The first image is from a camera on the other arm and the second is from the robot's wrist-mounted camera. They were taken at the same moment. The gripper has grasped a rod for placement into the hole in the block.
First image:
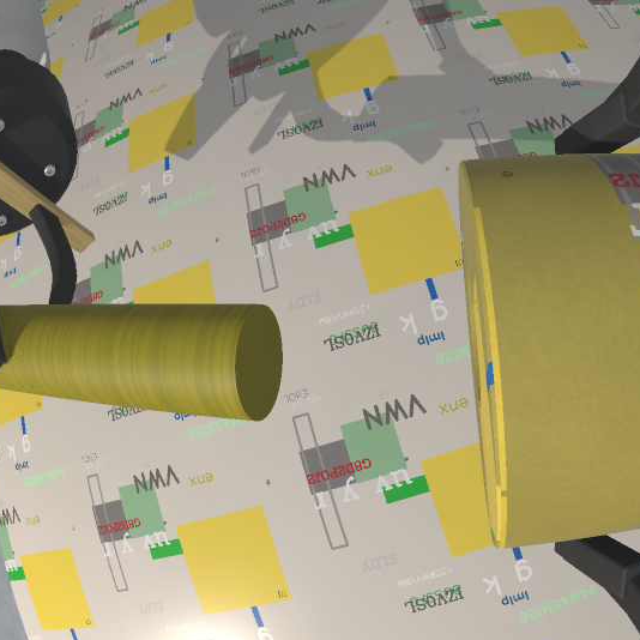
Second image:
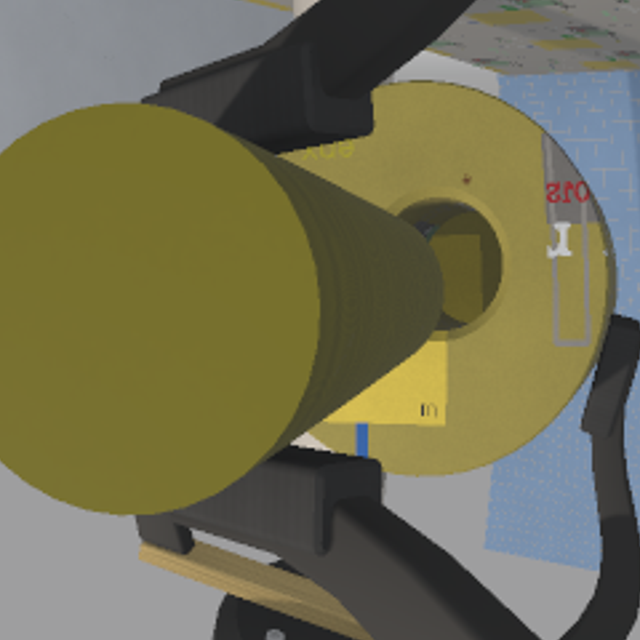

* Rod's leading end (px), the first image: (261, 362)
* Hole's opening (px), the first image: (473, 337)
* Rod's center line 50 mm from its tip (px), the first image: (96, 353)
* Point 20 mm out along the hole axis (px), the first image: (382, 345)
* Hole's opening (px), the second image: (437, 263)
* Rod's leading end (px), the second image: (366, 290)
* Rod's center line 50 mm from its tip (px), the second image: (310, 294)
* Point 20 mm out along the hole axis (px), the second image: (416, 261)
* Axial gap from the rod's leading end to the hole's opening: 46.5 mm
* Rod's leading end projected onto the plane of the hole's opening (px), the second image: (425, 289)
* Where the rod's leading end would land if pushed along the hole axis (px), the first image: (475, 343)
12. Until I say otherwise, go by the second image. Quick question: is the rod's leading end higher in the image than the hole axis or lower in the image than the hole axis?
Lower
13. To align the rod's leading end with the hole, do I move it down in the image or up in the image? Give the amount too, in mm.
Up, 5.2 mm
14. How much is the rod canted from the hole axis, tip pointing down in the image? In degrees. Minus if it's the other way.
0
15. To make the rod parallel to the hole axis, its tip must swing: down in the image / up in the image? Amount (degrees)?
0 degrees
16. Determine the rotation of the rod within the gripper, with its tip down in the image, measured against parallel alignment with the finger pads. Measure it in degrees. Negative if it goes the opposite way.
-1
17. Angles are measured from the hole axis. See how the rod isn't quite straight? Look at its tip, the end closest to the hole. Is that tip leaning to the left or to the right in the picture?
Left
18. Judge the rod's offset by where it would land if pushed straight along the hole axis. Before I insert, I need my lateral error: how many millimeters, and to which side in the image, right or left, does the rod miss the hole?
2.5 mm, left
